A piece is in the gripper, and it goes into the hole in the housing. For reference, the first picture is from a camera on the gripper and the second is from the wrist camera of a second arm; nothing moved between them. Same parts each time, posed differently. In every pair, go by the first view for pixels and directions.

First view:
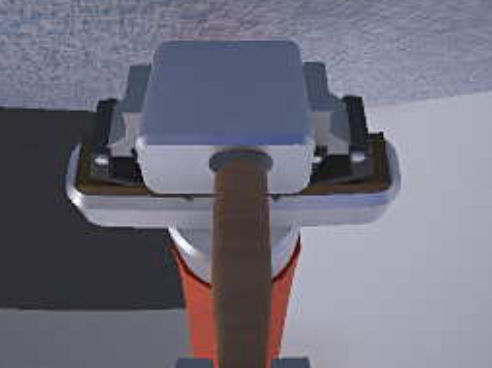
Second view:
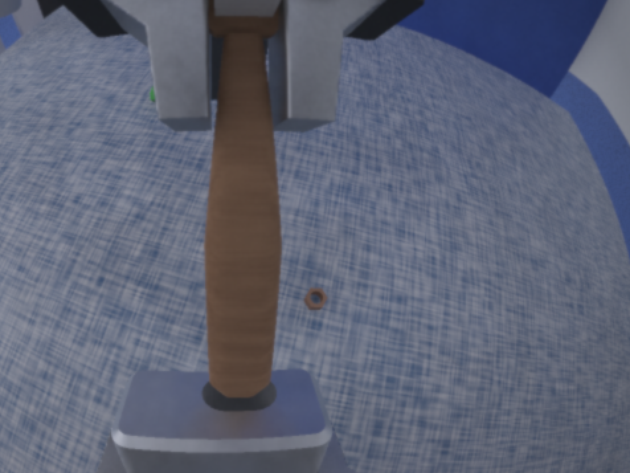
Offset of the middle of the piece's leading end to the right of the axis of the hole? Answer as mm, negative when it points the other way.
0.0
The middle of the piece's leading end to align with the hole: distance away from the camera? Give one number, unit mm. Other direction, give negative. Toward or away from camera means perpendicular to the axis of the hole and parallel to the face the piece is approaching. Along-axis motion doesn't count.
0.0
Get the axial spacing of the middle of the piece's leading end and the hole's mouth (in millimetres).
0.8 mm

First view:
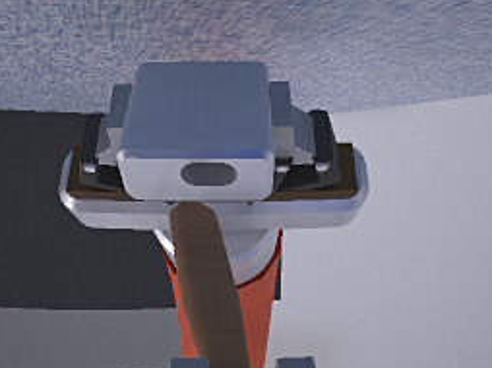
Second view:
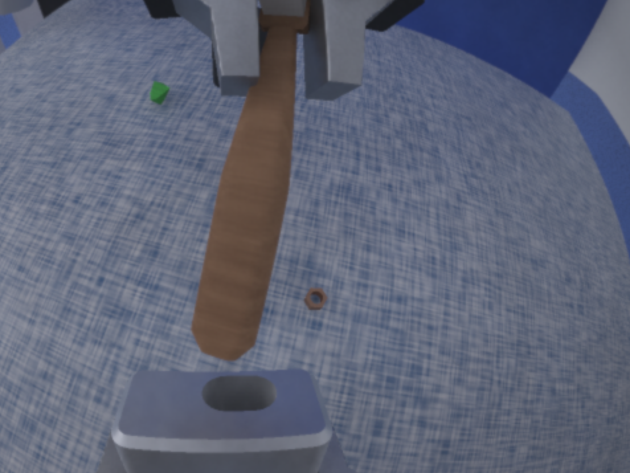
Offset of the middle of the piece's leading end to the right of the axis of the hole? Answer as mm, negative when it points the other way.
-4.6
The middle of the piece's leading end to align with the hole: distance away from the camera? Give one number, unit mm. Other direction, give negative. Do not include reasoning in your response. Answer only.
-0.7
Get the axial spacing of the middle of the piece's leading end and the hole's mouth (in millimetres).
12.4 mm

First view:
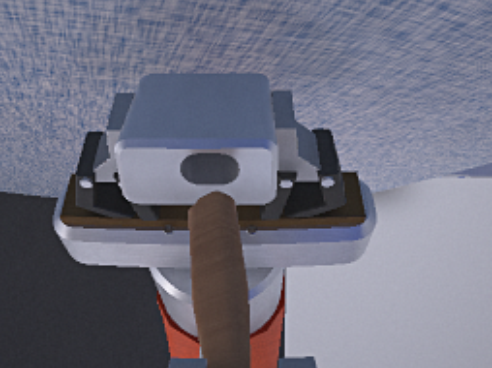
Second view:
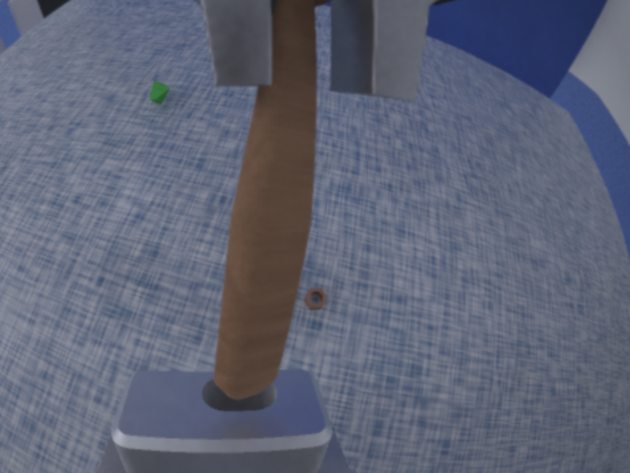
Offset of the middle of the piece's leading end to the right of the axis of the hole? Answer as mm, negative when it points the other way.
1.1
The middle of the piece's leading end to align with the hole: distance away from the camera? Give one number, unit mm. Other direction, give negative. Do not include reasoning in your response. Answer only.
-5.5
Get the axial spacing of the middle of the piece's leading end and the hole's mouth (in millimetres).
7.0 mm

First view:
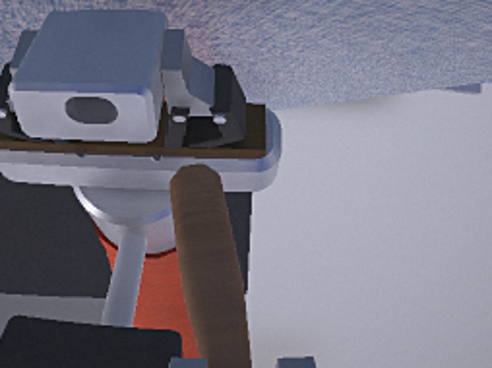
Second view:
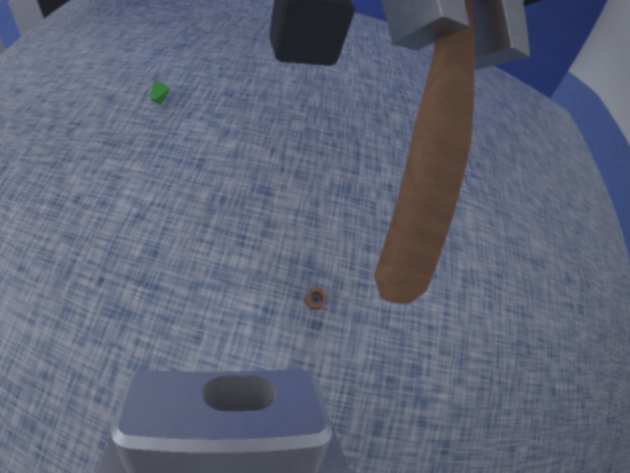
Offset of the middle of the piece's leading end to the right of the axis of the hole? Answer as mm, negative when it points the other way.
32.6
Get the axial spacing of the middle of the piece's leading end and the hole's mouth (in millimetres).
23.3 mm

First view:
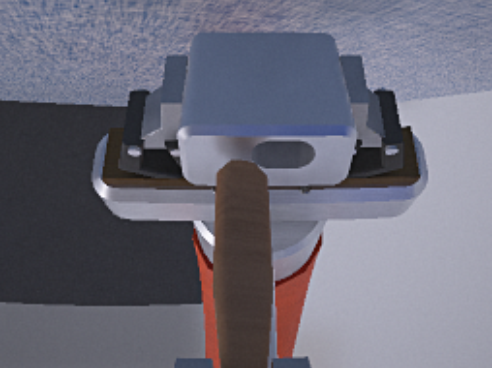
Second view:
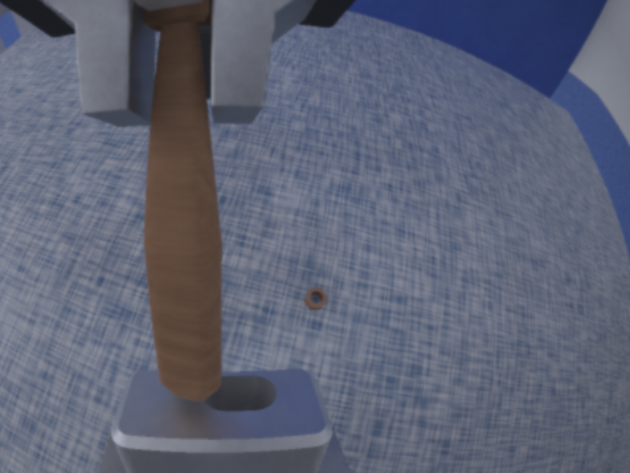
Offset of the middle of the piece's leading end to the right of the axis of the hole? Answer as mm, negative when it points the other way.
-11.2
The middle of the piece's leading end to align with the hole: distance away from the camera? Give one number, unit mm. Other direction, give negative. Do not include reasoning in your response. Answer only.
-1.4
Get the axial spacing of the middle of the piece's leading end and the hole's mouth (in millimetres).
2.3 mm

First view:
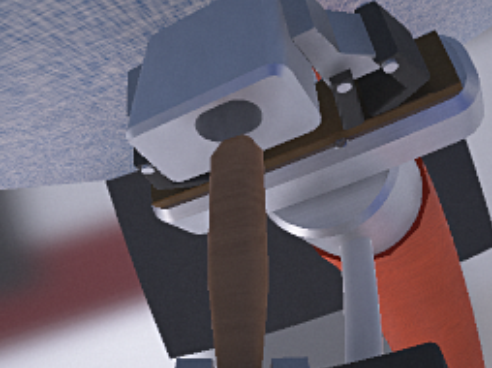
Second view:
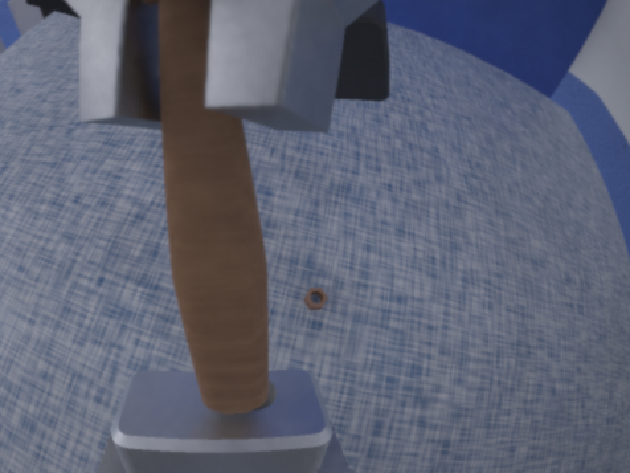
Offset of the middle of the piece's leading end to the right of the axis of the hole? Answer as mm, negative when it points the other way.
2.0
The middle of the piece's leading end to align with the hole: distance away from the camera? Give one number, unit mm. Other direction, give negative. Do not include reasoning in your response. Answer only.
-5.2
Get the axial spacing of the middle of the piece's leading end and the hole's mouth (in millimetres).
2.0 mm
